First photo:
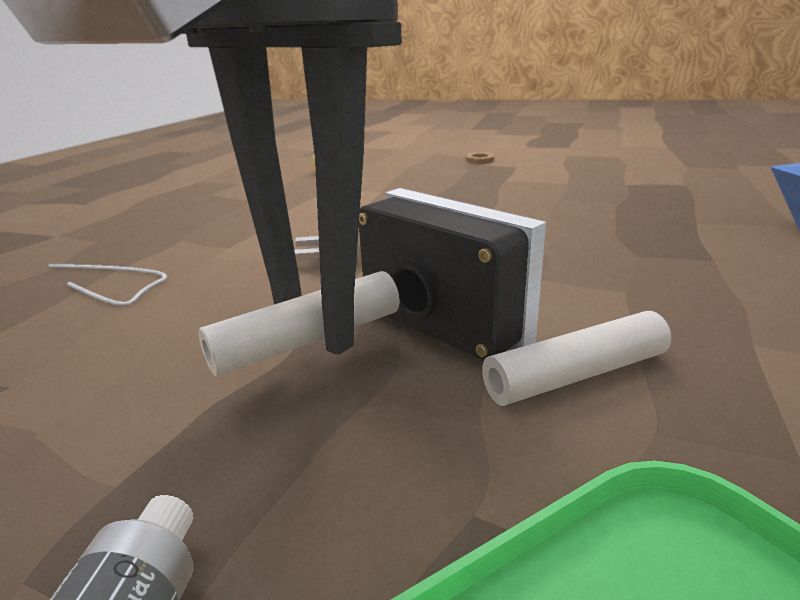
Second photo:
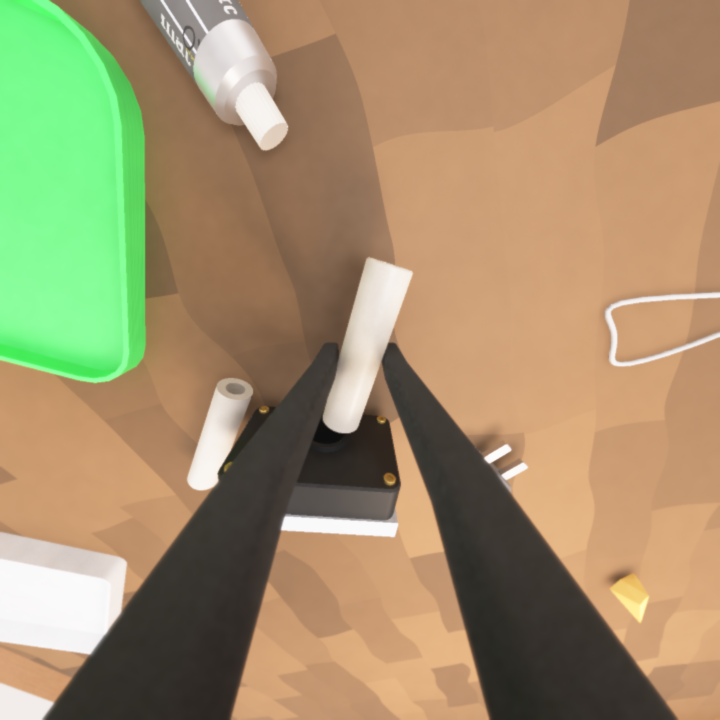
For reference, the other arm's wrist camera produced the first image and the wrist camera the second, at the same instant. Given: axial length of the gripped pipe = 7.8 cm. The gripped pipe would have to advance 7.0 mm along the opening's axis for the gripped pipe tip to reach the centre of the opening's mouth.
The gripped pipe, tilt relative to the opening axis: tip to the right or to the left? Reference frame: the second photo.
Left
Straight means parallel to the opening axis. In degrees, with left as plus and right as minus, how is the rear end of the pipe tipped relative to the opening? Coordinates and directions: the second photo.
-10°
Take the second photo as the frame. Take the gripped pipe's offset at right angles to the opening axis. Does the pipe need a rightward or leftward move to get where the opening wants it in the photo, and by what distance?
Leftward, 7 mm
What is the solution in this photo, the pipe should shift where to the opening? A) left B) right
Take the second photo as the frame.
A
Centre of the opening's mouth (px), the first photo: [409, 292]
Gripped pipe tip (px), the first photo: [386, 292]
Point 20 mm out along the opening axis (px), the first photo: [375, 308]
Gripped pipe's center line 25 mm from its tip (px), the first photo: [336, 309]
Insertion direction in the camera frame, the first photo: [0.71, -0.34, 0.61]
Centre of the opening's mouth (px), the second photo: [326, 429]
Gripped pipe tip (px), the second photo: [340, 420]
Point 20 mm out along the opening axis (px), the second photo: [328, 397]
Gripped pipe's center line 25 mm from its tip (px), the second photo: [353, 379]
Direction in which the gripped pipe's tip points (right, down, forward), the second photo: [-0.28, 0.88, 0.40]
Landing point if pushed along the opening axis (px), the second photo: [339, 430]
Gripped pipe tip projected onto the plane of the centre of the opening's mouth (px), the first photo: [398, 287]
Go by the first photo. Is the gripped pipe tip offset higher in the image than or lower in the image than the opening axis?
Higher
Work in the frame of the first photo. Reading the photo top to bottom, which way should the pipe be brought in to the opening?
Toward the bottom
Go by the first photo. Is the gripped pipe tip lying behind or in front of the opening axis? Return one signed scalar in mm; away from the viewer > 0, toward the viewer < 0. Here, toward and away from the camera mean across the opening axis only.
6
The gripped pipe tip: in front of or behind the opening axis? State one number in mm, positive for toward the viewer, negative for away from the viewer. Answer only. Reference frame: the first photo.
-6
